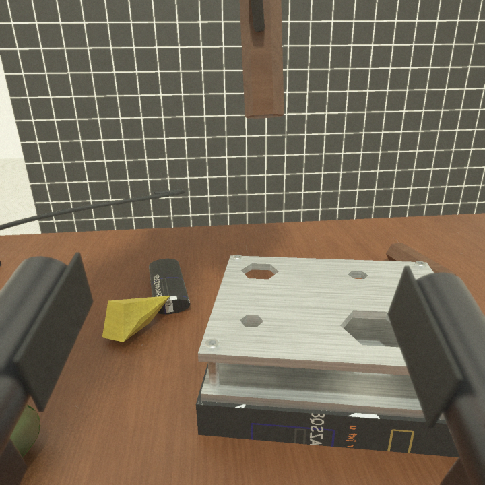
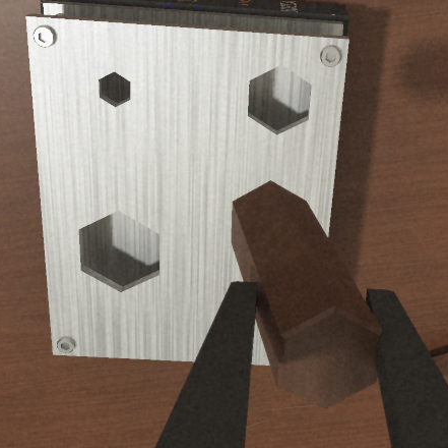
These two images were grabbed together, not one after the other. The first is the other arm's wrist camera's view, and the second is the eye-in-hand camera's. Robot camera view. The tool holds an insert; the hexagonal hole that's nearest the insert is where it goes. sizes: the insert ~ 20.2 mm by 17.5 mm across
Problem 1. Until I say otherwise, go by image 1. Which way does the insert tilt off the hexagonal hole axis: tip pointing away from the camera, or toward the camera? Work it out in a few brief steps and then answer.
If it were straight, the insert would be seen about 84° from end-on
It's seen about 94° from end-on
Its rear end leans 94 - 84 = 10° away from the camera, so its tip points toward the camera
So: toward

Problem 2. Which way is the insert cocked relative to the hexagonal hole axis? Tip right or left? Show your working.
Tip at x=264, y=117
30 mm back along its center line: x=262, y=54
If it were straight, that would be at x=264, y=52
The difference has a component of 2.7 px left
At about 2.03 px/mm, that's 2.7 / 2.03 = 1.3 mm
Its rear end leans asin(1.3 / 30) = 2° that way, so its tip points right
So: right

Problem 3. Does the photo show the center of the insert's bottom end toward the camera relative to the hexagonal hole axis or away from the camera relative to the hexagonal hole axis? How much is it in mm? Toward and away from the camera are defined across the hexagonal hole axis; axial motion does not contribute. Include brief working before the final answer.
Image 1: tip at x=264, y=117, hexagonal hole at x=259, y=270
Image 2: tip at x=268, y=220, hexagonal hole at x=279, y=100
Let g be the gap along the axis, d the offset away from image 1's camera, and s the offset to the right in image 1
s ≈ 2.2 mm
In image 1 it looks 79.4 mm out along the axis: 0.89 g + 0.46 d = 79.4
In image 2 it looks -3.7 mm across the axis (right is positive): 1.0 d - 0.04 s = -3.7
Solving: g = 91.1 mm, d = -3.6 mm
So: toward, 3.6 mm
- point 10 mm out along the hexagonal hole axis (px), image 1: x=259, y=256
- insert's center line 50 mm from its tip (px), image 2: x=312, y=319
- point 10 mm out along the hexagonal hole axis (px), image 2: x=279, y=109
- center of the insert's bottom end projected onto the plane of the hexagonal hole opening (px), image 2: x=268, y=107
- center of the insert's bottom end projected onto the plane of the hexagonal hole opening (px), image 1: x=263, y=273
